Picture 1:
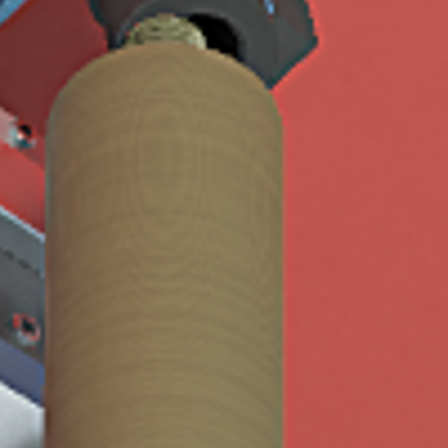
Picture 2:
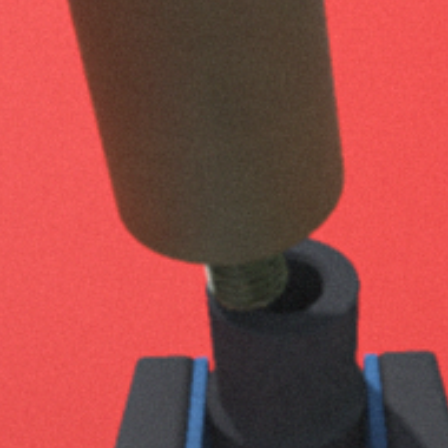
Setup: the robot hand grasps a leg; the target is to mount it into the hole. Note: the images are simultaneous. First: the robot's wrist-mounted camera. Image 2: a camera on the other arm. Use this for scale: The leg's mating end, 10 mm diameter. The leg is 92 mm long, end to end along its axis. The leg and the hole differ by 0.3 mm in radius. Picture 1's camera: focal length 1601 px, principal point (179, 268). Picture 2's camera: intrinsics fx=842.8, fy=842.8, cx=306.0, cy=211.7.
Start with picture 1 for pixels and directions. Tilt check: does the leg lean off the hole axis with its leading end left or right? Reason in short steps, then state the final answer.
Leading end at (165, 50)
50 mm back along its center line: (164, 357)
If it were straight, that would be at (240, 333)
The difference has a component of 79.9 px left
At about 10.92 px/mm, that's 79.9 / 10.92 = 7.3 mm
Its tail end leans asin(7.3 / 50) = 8° that way, so its leading end points right
Answer: Right

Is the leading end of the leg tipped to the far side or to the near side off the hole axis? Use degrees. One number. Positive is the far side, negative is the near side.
-1

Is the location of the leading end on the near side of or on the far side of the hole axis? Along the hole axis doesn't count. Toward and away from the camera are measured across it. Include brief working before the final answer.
Picture 1: leading end at (165, 50), hole at (196, 59)
Picture 2: leading end at (248, 281), hole at (282, 281)
Let g be the gap along the axis, d the offset away from picture 1's camera, and s the offset to the right in picture 1
s ≈ -3.2 mm
In picture 1 it looks -2.0 mm out along the axis: 0.54 g + 0.84 d + 0.01 s = -2.0
In picture 2 it looks 0.1 mm out along the axis: 0.75 g - 0.36 d + 0.56 s = 0.1
Solving: g = 1.1 mm, d = -3.0 mm
Answer: Near side
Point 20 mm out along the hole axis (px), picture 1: (225, 156)
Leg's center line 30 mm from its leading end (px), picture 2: (213, 87)
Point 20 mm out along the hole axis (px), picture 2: (278, 148)
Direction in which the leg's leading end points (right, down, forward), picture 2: [0.07, 0.71, 0.70]
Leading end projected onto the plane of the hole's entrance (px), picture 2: (248, 287)
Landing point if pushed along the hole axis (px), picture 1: (163, 45)

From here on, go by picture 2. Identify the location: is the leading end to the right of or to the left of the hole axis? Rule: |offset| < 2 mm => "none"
Left

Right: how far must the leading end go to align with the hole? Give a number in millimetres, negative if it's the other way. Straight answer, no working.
+4.3

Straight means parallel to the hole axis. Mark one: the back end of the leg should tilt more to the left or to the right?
right

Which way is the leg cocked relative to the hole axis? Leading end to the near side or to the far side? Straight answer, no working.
Far side

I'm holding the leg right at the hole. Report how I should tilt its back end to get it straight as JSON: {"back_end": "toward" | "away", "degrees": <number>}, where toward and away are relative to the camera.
{"back_end": "away", "degrees": 8}
